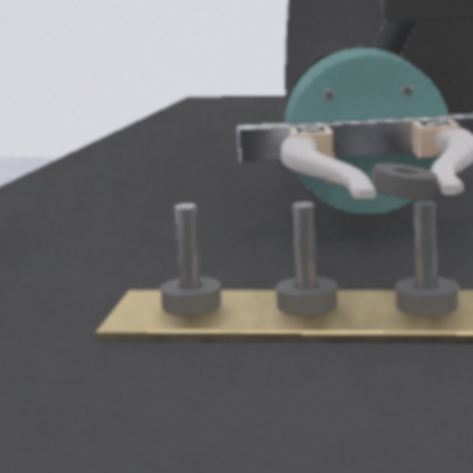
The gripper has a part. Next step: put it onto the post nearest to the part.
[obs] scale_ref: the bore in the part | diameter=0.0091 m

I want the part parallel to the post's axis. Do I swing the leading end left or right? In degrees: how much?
10.1° right
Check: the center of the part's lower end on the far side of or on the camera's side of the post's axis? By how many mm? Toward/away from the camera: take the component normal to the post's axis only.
Hard to tell from this view: somewhere between 4.0 mm to the camera's side and 8.0 mm to the far side. A closer look or another angle would help.
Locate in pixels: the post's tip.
[424, 203]
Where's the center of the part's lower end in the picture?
[402, 192]
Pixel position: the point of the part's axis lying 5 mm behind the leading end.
[404, 178]
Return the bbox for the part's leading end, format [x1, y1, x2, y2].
[371, 184, 434, 200]
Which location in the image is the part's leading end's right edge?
[434, 197]
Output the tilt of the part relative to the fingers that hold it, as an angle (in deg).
90.0
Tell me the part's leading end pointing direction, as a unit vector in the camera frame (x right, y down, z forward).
[-0.13, 0.97, 0.18]
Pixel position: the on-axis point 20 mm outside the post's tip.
[423, 147]
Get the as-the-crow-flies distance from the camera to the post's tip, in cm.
41.6 cm
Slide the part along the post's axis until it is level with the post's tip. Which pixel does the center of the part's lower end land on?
[402, 204]
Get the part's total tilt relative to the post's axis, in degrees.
10.3
